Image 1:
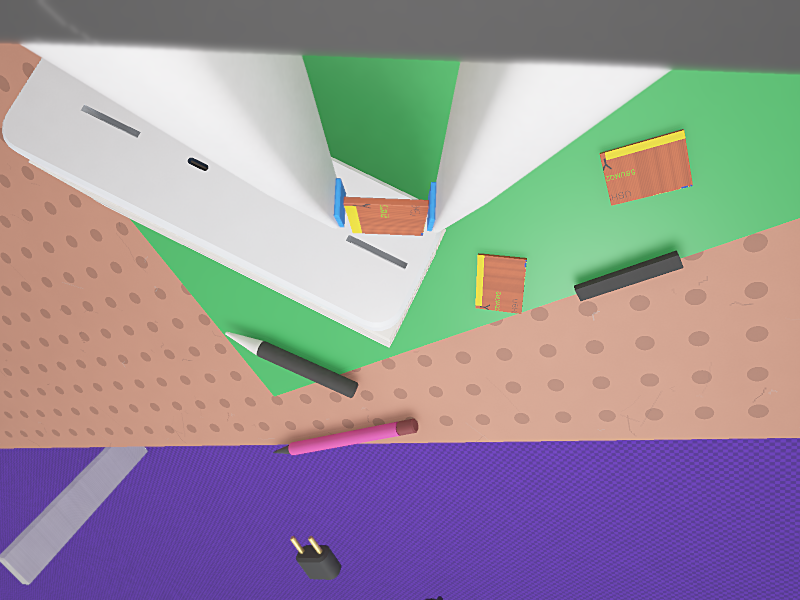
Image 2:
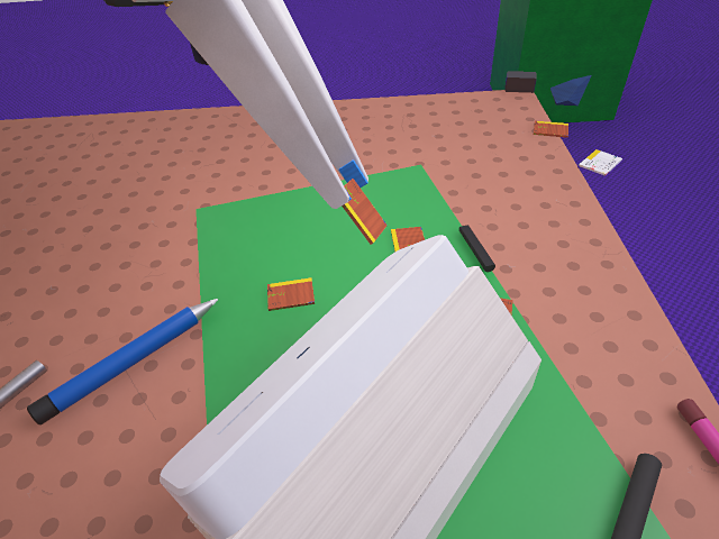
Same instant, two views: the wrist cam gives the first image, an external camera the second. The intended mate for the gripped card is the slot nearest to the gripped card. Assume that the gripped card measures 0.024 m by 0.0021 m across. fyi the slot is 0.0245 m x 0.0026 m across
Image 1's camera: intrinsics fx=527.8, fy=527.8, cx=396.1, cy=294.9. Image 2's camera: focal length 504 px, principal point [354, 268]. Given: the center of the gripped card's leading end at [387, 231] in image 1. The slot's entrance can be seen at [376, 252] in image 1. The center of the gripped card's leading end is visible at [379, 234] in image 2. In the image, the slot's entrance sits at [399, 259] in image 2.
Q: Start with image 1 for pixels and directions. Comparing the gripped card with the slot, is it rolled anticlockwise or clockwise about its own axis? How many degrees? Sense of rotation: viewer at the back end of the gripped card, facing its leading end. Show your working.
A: Across its leading end, its midline runs from [352, 230] to [423, 233]
Matched to the slot, that would run from [356, 216] to [419, 247]
So it's rolled about 24° anticlockwise
Answer: anticlockwise, 24°
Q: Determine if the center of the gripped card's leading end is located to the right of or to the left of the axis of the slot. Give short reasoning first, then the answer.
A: Leading end at [387, 231], slot at [376, 252]
Gap along the axis ≈ 16.7 mm
Pushed straight in, it lands at [387, 242]
Its miss has a component of 10.8 px to the right
Scale that way ≈ 2.69 px/mm
Offset = 10.8 / 2.69 = 4.0 mm
Answer: right
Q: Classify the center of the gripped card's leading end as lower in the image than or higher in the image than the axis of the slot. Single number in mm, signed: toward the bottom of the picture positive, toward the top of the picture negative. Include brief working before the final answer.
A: Leading end at [387, 231], slot at [376, 252]
Gap along the axis ≈ 16.7 mm
Pushed straight in, it lands at [387, 242]
Its miss has a component of 9.2 px toward the top of the picture
Scale that way ≈ 2.63 px/mm
Offset = 9.2 / 2.63 = 3.5 mm
Answer: -3.5
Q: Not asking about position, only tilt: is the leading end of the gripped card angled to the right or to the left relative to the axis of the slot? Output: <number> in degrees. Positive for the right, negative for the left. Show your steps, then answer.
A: Leading end at [387, 231]
30 mm back along its center line: [386, 203]
If it were straight, that would be at [388, 205]
The difference has a component of 2.1 px to the left
At about 3.51 px/mm, that's 2.1 / 3.51 = 0.6 mm
Its back end leans asin(0.6 / 30) = 1° that way, so its leading end points to the right
Answer: 1
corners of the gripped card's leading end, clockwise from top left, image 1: [352, 227], [423, 230], [422, 236], [352, 233]
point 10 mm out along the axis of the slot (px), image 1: [376, 246]
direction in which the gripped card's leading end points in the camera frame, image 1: [0.00, 0.15, 0.99]
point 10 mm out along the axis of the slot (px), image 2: [389, 244]
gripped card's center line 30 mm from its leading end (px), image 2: [345, 189]
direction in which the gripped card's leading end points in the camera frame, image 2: [0.59, 0.78, 0.18]
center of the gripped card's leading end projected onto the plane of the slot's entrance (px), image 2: [396, 259]
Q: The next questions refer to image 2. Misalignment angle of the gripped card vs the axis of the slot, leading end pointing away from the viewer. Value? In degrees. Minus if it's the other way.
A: 1
